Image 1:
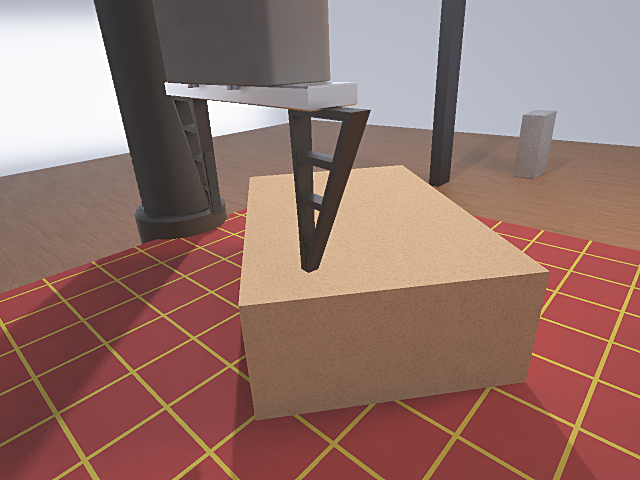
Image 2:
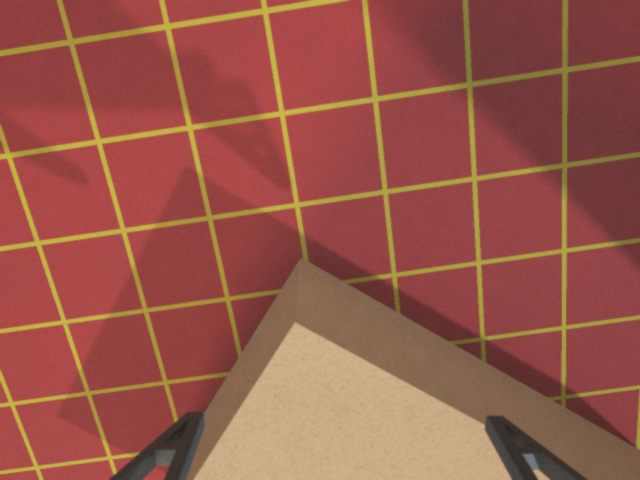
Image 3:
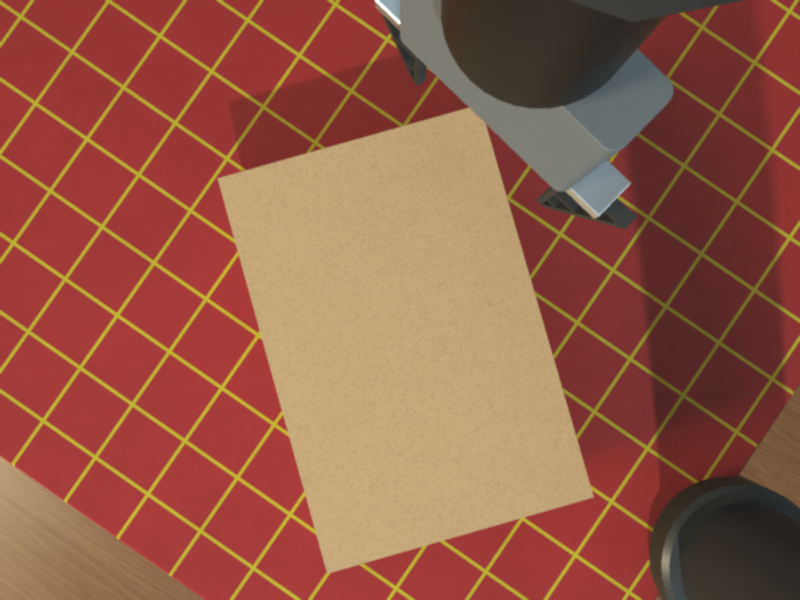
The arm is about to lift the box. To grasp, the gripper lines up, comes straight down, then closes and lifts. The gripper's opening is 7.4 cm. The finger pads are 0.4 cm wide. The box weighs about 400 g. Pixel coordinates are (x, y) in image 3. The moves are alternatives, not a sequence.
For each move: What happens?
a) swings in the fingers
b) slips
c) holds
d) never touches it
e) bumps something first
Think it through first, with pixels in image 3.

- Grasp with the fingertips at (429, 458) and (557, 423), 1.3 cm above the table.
Way in: a finger hits the box at (434, 486).
Answer: e

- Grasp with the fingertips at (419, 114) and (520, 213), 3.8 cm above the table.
Way in: clear.
The fingers overlap it by 2.4 cm from their tips.
They meet a corner or a slope.
That's too steep for friction to hold.
Answer: b
